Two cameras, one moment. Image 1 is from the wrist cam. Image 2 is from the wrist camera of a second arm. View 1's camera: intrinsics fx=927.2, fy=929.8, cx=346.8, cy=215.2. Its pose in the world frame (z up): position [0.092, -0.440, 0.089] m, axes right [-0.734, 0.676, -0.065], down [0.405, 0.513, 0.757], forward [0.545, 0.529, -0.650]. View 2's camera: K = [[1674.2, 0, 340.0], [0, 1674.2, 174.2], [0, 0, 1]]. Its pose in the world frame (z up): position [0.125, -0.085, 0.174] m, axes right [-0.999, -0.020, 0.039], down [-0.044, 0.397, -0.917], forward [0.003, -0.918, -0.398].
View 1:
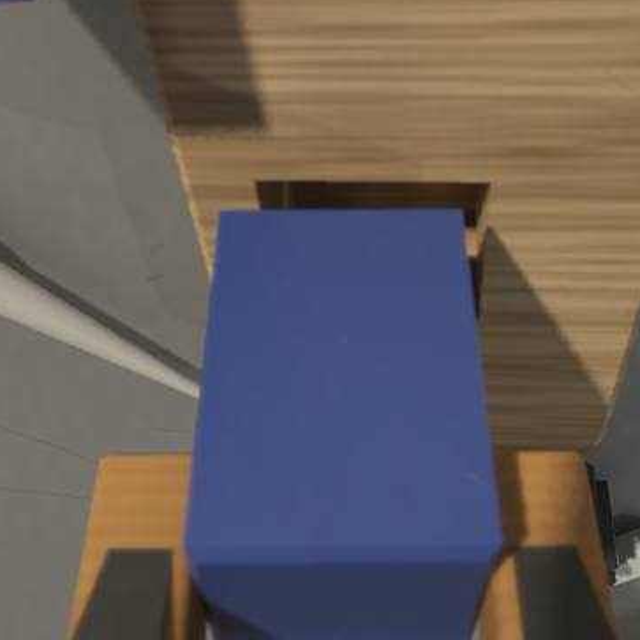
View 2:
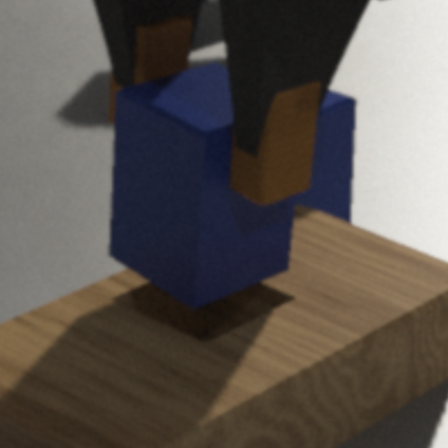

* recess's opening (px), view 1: (375, 254)
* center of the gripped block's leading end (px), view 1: (341, 276)
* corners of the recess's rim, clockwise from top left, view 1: (254, 180), (490, 181), (479, 318), (280, 315)
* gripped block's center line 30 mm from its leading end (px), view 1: (342, 534)
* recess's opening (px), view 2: (204, 298)
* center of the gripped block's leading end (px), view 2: (198, 266)
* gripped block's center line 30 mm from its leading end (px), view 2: (208, 129)
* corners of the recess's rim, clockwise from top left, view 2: (110, 298), (203, 257), (296, 297), (205, 343)
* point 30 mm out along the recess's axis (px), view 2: (205, 157)
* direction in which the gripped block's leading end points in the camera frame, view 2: [-0.10, 0.89, 0.44]
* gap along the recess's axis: 4.9 mm
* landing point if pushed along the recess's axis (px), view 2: (198, 288)
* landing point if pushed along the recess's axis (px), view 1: (344, 243)
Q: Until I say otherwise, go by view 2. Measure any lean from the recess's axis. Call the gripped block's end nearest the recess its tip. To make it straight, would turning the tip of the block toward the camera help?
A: Yes
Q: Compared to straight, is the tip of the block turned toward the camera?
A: No
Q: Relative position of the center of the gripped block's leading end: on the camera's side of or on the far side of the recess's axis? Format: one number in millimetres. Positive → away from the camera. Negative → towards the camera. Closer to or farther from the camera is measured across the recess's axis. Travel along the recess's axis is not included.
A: 4.0
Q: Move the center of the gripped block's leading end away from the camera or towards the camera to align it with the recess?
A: towards
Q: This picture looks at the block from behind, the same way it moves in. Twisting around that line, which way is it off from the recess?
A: Clockwise.
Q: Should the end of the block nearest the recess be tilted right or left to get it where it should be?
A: right
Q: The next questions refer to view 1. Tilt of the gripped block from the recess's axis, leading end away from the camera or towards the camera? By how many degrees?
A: away, 1°
